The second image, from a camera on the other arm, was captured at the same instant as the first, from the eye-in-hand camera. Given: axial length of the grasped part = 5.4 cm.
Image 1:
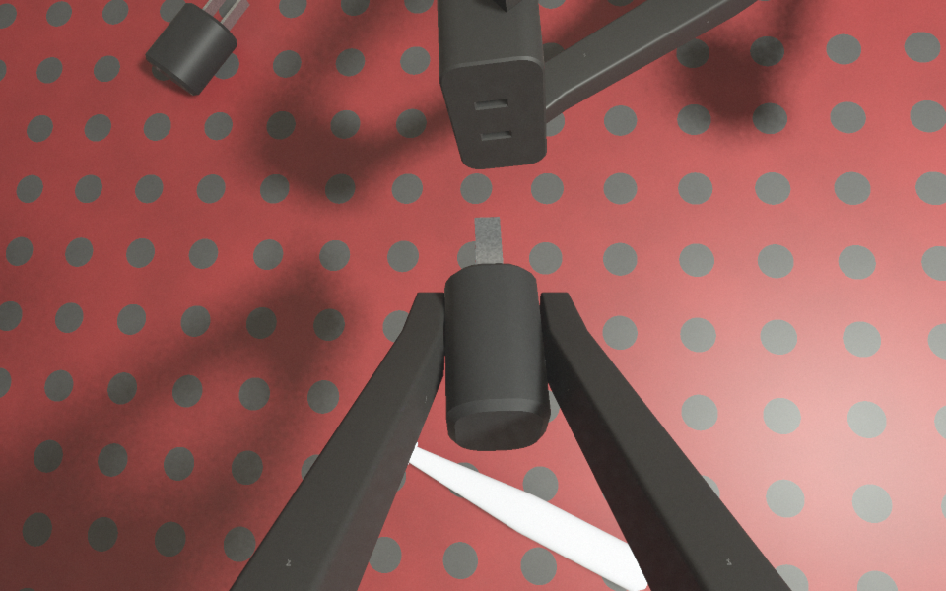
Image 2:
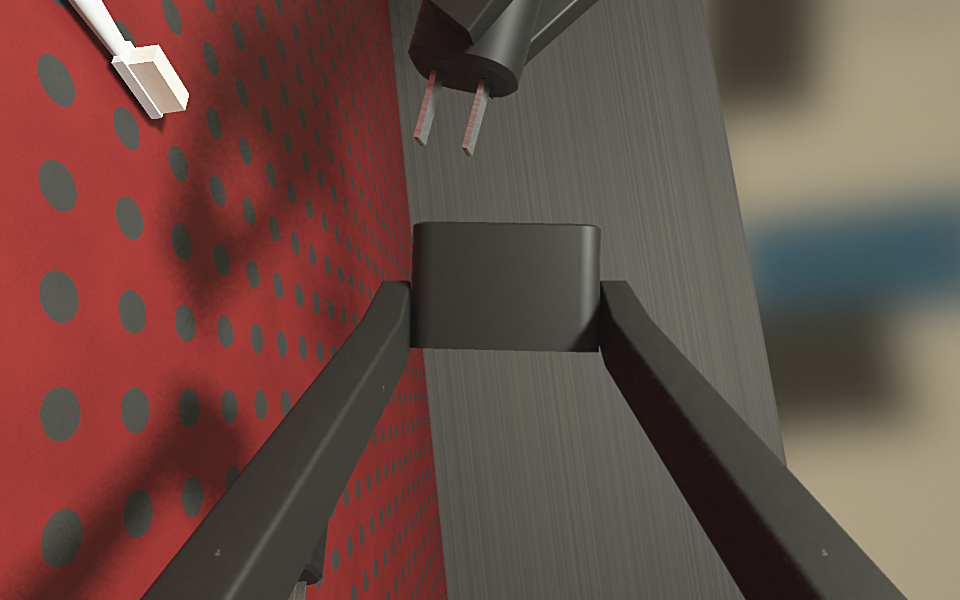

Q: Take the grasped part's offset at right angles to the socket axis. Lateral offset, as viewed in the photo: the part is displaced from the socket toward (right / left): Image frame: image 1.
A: Left

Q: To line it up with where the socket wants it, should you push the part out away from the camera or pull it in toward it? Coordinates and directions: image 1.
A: Pull in

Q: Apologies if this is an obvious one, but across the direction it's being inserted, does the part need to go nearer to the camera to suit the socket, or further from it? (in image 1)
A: nearer

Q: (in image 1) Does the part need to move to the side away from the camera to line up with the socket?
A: No

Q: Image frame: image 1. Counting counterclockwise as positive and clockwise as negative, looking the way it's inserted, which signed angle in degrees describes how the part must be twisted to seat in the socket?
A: 8°

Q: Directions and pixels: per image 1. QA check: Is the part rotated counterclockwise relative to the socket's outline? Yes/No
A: No

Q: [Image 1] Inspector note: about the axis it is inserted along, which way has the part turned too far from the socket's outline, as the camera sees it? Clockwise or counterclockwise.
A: clockwise

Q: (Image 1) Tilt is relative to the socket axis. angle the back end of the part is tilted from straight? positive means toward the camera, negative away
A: +14°

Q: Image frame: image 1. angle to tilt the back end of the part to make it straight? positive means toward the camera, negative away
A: -14°

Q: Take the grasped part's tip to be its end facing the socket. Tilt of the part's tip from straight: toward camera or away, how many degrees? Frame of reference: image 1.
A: Away, 14°
